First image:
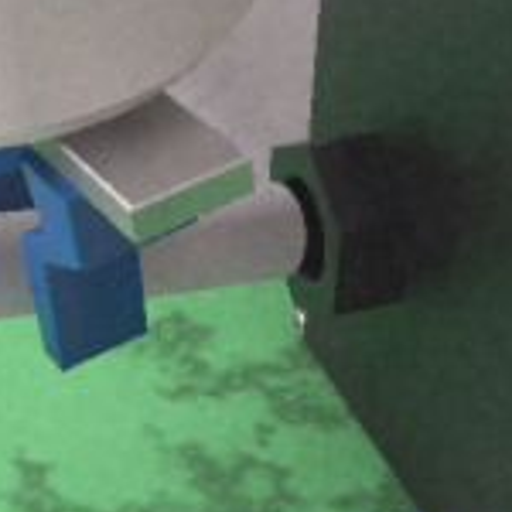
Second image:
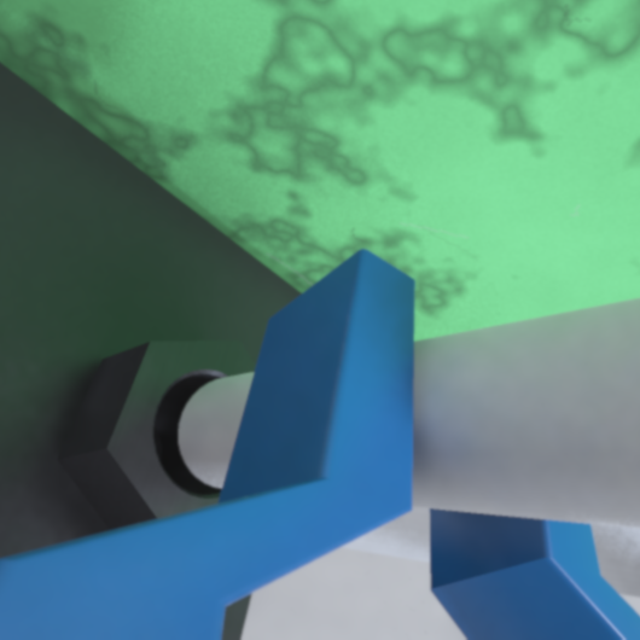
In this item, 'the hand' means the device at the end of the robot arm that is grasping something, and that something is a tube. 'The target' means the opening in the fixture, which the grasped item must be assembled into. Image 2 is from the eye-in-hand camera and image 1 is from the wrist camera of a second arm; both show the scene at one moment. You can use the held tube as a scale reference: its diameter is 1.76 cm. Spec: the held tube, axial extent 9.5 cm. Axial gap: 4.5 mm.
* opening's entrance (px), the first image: (301, 230)
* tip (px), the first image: (275, 231)
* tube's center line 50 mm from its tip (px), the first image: (32, 262)
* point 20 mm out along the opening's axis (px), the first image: (197, 250)
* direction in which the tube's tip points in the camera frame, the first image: [0.89, -0.14, 0.44]
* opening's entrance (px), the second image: (210, 432)
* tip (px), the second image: (233, 431)
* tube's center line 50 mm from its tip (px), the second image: (447, 421)
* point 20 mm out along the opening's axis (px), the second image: (297, 413)
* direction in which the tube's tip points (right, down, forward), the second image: [-0.66, 0.16, 0.73]
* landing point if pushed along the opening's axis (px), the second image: (215, 435)
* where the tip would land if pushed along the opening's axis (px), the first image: (298, 226)
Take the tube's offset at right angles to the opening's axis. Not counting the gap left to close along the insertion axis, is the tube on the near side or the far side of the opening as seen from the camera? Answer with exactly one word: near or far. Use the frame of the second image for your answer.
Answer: far
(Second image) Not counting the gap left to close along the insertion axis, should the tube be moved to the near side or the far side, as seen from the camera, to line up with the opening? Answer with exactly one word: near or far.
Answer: near
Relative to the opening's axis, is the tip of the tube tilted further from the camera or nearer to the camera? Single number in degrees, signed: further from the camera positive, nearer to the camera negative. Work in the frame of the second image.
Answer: 15
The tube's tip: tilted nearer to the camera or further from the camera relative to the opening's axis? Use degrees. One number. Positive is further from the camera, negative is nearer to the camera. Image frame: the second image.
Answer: 15
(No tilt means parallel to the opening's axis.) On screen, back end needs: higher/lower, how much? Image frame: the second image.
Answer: Higher, 4°
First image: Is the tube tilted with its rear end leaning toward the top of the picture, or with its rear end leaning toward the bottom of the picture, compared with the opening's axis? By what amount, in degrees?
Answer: up, 3 degrees
